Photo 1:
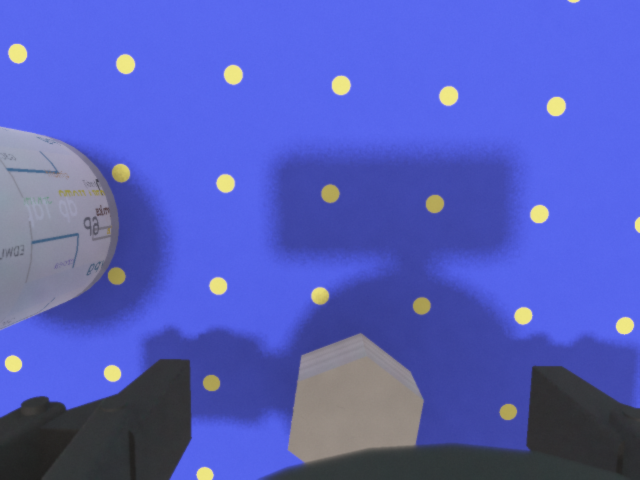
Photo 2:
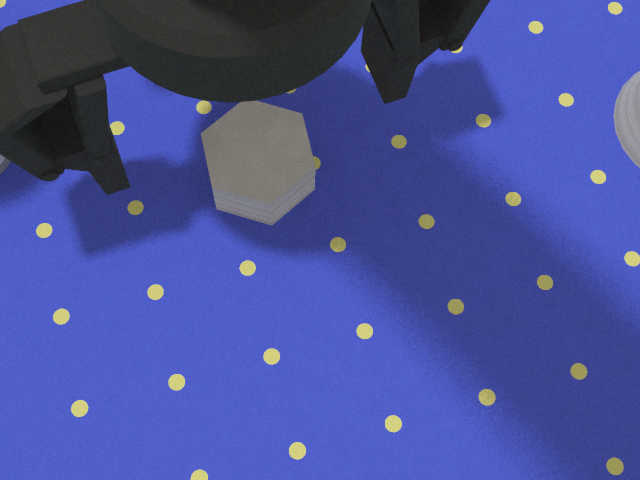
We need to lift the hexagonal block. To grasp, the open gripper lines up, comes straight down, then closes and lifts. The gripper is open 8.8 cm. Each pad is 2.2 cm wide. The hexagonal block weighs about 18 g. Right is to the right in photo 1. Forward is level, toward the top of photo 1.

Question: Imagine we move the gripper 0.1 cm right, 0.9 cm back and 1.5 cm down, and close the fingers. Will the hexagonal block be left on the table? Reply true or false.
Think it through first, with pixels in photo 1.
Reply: Open fingertips: (211, 405) and (507, 411)
Their height above the table: 1.0 cm
Way in: clear.
The fingers overlap it by 0.9 cm from their tips.
Width at the pads: 3.6 cm
Once gripped, the pads press on it head-on.
Weight: about 18 g
Center of mass: (352, 408), 0.0 cm horizontally from the middle of where it's gripped
The pads can hold that.
Answer: false
